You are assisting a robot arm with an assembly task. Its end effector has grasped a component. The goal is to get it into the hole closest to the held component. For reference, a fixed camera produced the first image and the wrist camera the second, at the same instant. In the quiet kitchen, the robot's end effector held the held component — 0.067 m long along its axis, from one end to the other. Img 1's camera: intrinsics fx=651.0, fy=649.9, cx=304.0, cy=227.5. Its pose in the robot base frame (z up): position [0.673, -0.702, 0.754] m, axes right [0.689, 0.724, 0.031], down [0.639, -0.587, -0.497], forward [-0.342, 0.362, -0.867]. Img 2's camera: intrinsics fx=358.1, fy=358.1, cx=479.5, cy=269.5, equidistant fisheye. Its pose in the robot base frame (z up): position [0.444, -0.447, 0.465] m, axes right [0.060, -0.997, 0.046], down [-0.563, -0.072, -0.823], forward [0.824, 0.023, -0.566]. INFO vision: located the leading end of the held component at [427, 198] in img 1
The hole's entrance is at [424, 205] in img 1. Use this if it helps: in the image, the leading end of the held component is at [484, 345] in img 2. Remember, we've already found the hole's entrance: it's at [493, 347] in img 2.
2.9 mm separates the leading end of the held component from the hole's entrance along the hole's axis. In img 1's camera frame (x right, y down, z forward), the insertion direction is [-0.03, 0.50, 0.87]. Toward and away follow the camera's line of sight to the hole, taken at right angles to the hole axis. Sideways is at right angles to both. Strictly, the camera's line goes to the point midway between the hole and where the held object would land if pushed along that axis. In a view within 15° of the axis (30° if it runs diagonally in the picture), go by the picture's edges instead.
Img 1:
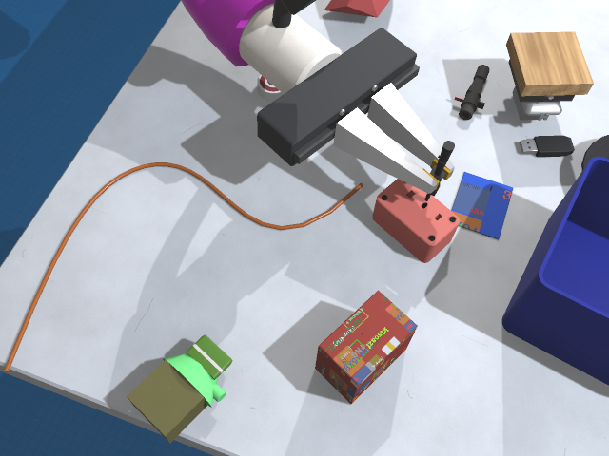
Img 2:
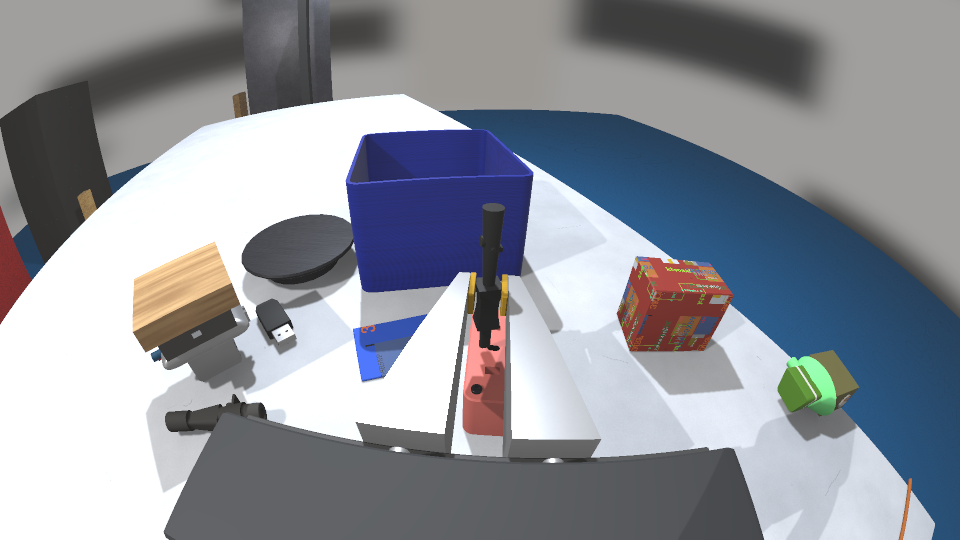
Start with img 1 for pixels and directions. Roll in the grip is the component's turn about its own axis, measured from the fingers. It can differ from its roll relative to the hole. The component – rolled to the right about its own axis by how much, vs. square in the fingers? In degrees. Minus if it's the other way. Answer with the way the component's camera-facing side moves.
17
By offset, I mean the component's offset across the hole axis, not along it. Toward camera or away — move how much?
4.6 mm toward the camera.
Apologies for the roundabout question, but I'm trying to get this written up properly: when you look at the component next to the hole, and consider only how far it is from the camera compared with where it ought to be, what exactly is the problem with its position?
It's too far from the camera
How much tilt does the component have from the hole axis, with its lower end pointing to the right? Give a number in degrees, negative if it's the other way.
-1
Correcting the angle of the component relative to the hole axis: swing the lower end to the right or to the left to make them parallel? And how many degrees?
1 deg right
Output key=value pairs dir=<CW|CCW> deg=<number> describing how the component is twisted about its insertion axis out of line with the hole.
dir=CCW deg=17
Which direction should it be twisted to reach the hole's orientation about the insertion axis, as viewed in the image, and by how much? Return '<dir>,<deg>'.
clockwise,17
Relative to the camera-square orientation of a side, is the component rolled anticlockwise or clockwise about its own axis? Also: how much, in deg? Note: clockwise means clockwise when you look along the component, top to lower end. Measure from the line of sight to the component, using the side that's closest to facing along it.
Can't tell exactly from this view: somewhere between 19 deg clockwise and 23 deg anticlockwise. A closer look or another angle would help.
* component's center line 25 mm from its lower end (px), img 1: [434, 180]
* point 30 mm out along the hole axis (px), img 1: [432, 183]
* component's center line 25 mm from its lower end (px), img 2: [487, 302]
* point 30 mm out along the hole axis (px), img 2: [498, 297]
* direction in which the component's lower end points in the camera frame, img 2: [-0.04, 0.84, 0.54]
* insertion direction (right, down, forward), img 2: [-0.05, 0.82, 0.57]
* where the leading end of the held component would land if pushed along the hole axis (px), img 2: [484, 350]
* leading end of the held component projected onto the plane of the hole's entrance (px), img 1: [426, 200]
